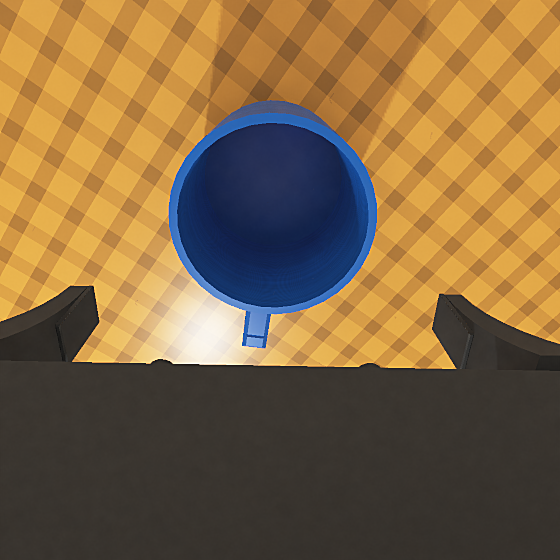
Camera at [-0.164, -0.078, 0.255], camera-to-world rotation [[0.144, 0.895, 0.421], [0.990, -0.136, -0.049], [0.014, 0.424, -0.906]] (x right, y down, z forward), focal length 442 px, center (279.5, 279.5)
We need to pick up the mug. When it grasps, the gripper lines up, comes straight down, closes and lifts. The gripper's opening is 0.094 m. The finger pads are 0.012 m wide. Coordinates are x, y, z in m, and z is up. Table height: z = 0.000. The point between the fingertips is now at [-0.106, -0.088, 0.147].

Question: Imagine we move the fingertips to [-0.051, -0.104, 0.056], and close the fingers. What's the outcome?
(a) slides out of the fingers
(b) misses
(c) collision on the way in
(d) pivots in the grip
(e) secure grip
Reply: e

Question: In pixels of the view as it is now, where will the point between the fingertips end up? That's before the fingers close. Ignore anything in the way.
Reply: [256, 320]

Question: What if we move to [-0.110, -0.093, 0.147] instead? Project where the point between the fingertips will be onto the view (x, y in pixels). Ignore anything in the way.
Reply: [247, 296]

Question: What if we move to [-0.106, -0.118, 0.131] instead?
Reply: [175, 295]

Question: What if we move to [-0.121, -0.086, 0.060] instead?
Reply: [270, 182]

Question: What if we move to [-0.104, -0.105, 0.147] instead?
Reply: [209, 321]

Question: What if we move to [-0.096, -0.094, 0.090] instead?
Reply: [259, 264]

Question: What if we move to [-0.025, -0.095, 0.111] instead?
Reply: [282, 432]

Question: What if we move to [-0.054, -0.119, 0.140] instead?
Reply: [202, 439]
